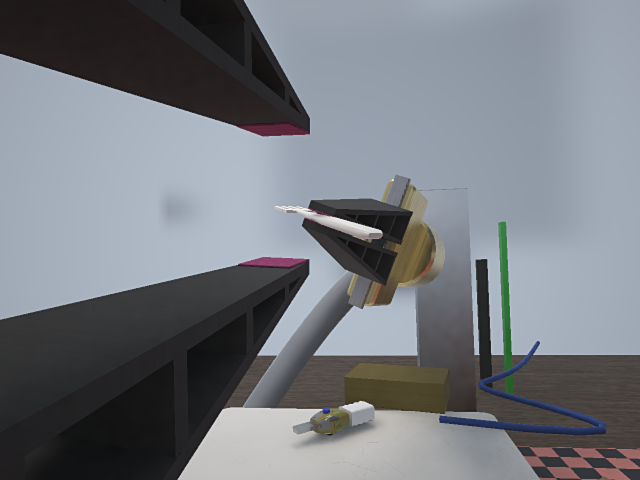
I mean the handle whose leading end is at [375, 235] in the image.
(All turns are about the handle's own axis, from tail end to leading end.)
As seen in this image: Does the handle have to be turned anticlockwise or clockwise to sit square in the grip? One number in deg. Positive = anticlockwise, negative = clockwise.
-19

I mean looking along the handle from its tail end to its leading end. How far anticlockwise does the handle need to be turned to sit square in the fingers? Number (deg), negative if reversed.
19

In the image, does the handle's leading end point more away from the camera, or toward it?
toward
